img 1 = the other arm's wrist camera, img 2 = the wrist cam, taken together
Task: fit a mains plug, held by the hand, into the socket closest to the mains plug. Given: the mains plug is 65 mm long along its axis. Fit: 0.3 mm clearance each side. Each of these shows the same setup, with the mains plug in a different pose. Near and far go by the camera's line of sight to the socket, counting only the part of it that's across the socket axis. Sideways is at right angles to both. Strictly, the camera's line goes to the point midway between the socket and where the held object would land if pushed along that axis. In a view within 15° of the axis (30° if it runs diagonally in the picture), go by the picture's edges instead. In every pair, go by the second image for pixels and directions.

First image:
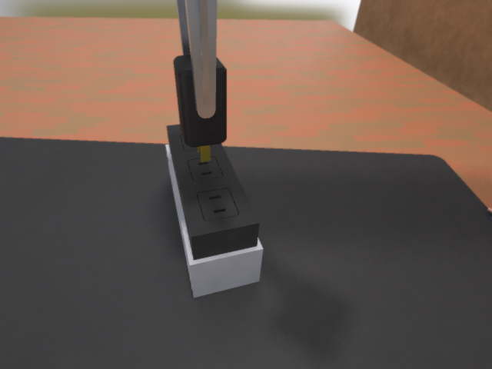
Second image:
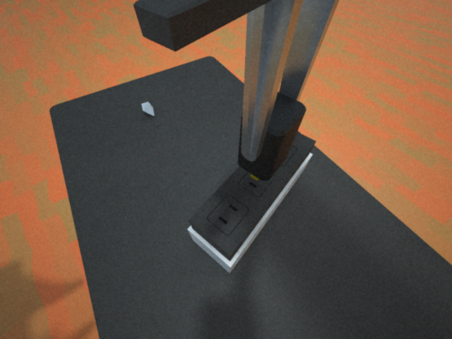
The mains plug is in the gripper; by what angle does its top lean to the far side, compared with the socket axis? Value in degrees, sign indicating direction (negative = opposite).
0.0
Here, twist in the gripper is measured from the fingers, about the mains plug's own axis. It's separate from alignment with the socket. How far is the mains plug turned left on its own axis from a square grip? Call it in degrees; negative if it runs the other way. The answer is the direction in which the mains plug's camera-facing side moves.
0.0

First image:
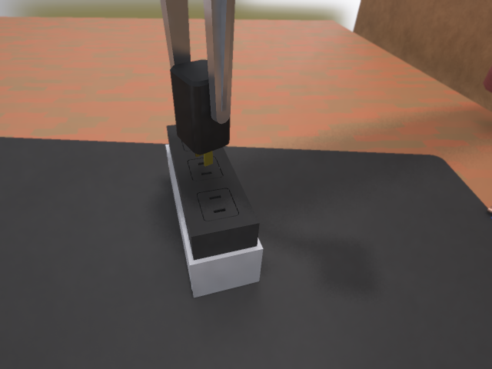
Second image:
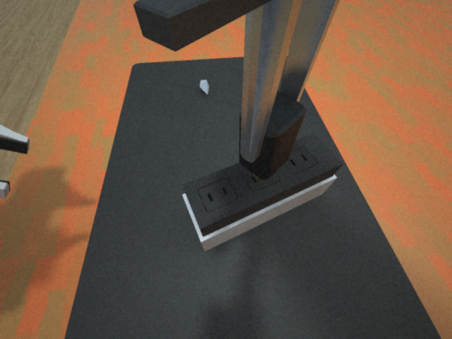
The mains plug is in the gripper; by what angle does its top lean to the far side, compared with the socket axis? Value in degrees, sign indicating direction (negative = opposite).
-2.3
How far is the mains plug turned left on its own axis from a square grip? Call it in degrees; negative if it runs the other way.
6.8

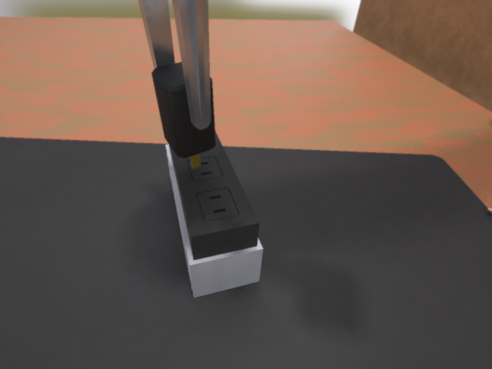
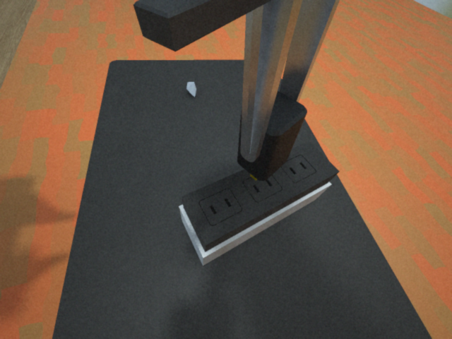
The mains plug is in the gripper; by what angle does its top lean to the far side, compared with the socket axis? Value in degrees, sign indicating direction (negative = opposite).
-2.8
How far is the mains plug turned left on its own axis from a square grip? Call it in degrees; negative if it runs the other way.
7.0

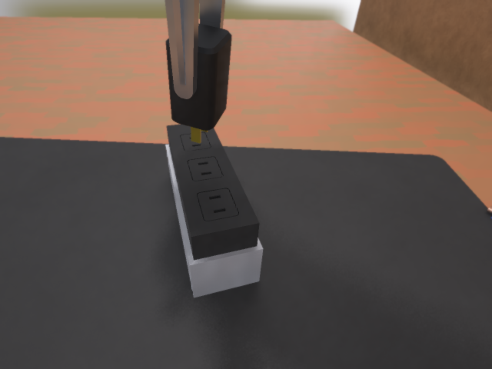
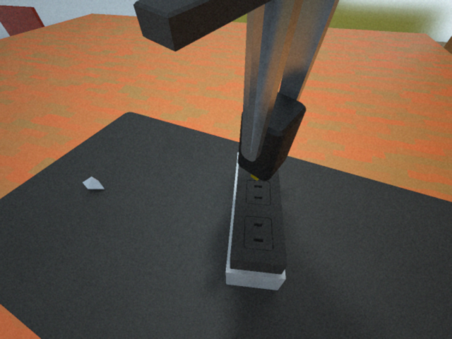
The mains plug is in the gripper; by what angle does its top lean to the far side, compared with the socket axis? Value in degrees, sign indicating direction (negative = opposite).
-8.7
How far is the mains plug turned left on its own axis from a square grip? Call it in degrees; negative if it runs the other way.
0.0

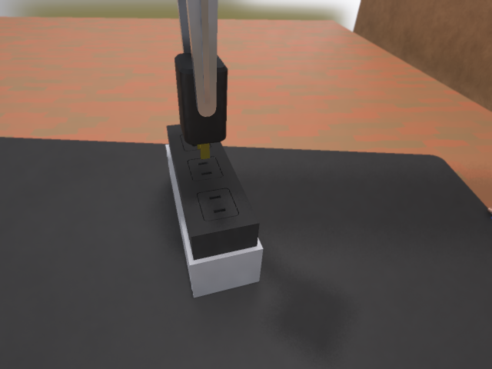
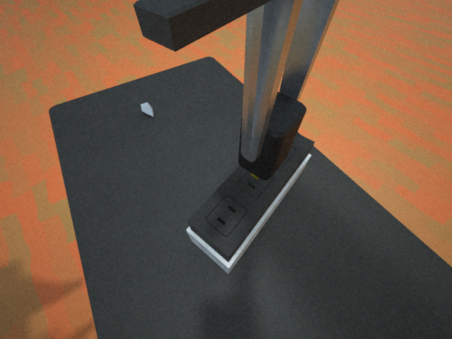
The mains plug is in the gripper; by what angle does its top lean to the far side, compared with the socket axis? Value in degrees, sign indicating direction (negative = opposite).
-1.9
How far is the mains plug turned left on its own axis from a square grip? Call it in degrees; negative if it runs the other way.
0.0

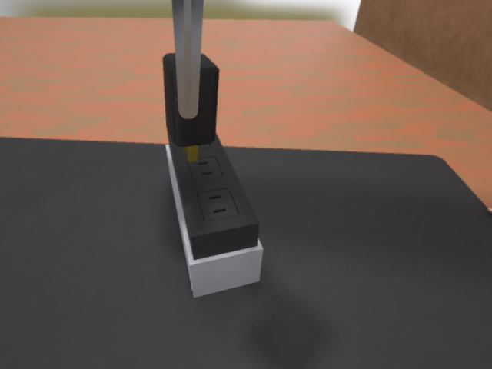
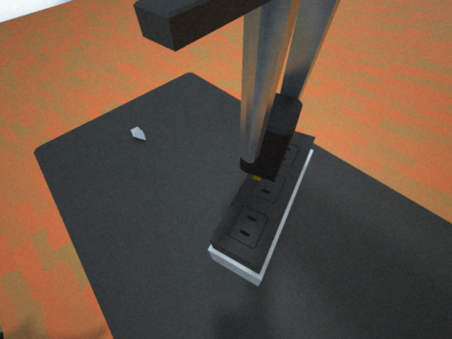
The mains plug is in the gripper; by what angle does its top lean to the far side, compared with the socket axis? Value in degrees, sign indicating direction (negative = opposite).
-1.4
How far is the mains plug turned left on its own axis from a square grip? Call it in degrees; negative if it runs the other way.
-16.6
